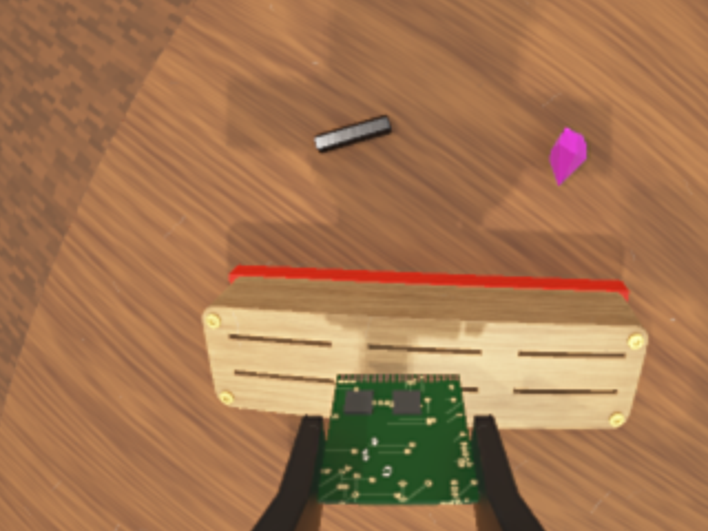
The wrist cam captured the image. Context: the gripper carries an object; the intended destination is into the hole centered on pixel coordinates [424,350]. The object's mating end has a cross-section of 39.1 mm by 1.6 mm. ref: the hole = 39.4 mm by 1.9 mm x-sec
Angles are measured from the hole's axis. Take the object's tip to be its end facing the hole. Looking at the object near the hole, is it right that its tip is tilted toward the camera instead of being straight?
Yes

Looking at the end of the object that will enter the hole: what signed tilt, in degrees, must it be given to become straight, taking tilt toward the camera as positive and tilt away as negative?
-3.2°

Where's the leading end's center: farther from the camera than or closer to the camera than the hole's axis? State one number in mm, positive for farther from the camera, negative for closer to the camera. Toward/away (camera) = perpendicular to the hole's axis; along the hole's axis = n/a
1.1

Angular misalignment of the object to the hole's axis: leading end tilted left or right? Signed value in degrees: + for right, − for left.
-6.3

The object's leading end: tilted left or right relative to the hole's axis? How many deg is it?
6.3° left
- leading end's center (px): (398, 375)
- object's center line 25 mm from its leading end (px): (398, 428)
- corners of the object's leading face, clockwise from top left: (337, 373), (459, 373), (458, 377), (337, 377)
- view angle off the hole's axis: 30.4°
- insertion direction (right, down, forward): [0.10, -0.35, 0.93]
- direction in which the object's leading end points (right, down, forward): [0.00, -0.42, 0.91]
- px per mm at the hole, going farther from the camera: 2.5
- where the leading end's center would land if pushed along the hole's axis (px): (403, 350)
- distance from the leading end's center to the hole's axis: 7.3 mm
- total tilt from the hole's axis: 7.1°
